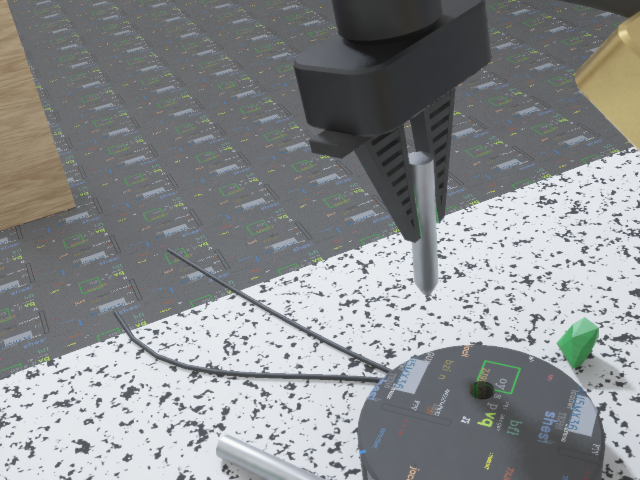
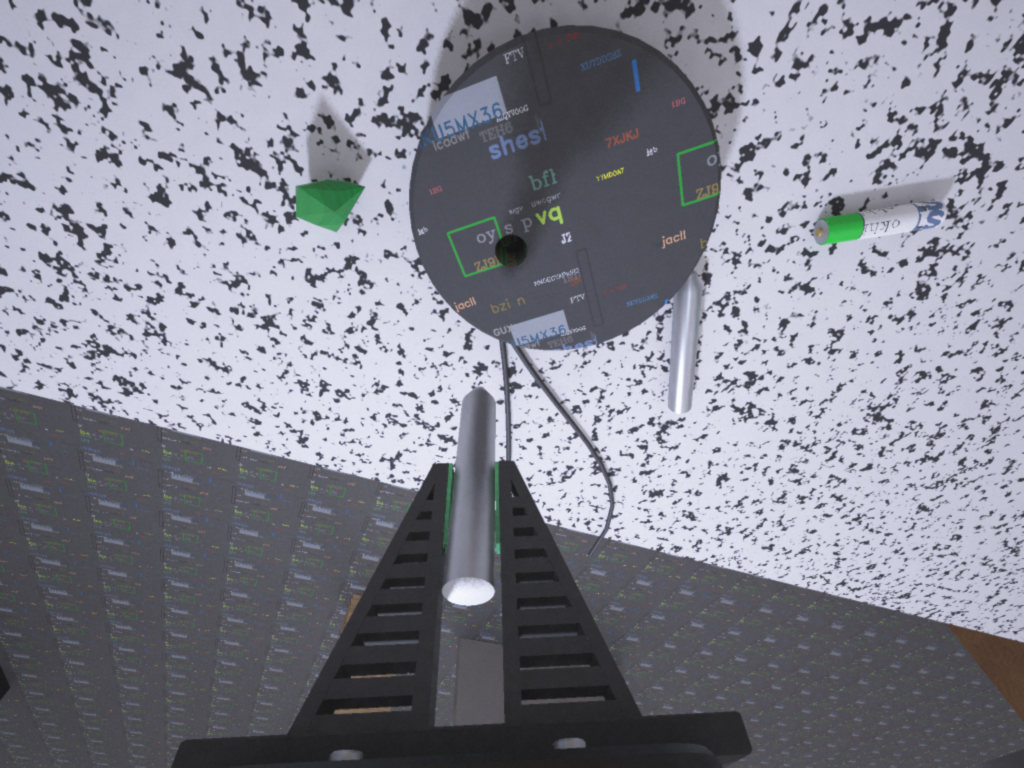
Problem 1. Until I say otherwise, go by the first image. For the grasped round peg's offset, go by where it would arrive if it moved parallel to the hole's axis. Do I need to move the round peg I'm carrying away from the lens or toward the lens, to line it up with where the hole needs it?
I need to move it toward the lens.
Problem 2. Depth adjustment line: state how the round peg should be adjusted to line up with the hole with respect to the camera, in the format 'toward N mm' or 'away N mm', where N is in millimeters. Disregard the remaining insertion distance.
toward 32.3 mm
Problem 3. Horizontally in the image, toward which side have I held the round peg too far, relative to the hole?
The left.
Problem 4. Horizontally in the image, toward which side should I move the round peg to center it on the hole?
The right.
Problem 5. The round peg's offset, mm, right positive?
-23.9 mm
